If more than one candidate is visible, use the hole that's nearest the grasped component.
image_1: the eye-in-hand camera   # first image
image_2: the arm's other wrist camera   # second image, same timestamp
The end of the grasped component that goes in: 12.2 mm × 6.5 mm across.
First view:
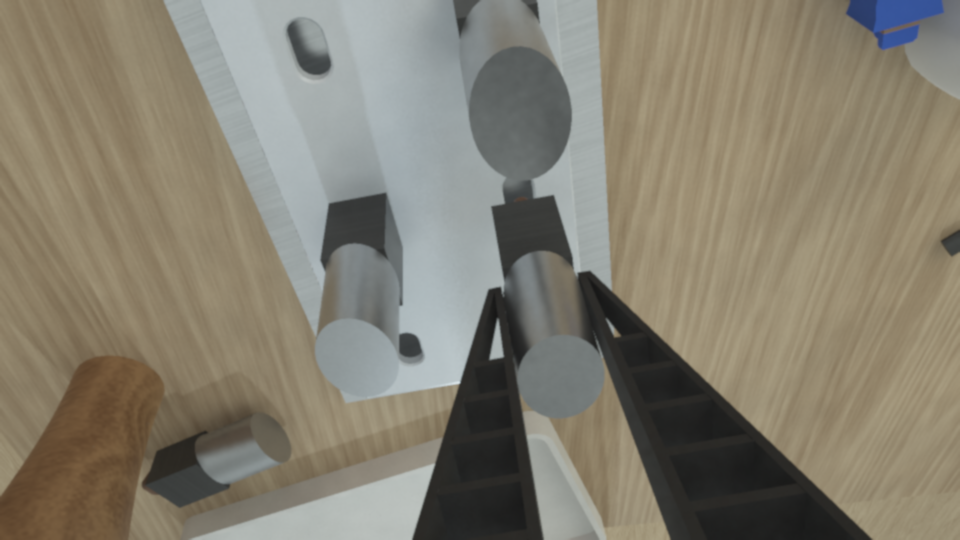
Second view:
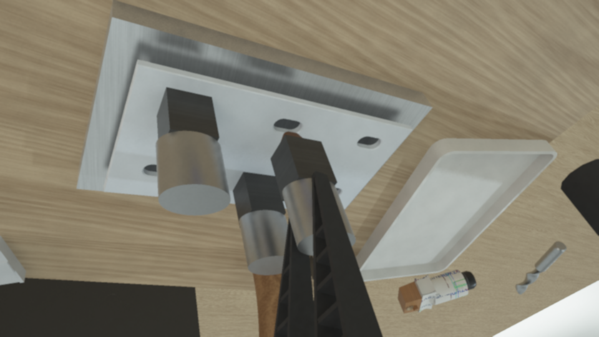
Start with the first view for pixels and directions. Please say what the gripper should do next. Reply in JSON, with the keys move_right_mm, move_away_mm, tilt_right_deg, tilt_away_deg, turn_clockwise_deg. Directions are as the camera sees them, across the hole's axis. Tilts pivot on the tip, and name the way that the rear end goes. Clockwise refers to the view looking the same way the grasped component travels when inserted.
{"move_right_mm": 0.0, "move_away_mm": 0.0, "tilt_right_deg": 0, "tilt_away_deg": 0, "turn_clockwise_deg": 0}
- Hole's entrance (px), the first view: (519, 197)
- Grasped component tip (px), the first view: (521, 209)
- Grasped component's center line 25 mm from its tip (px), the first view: (537, 276)
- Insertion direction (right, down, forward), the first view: [-0.09, -0.63, 0.77]
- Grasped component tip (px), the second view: (290, 135)
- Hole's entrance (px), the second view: (288, 127)
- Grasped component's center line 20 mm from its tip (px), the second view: (302, 170)
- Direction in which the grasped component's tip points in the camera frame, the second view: [-0.25, -0.75, 0.62]
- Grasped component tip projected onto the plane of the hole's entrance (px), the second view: (288, 127)
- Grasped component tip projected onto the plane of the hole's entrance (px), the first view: (519, 197)
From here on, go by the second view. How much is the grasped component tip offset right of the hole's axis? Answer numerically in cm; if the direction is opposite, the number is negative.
0.00
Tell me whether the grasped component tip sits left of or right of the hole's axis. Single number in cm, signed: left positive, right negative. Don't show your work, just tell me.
0.00
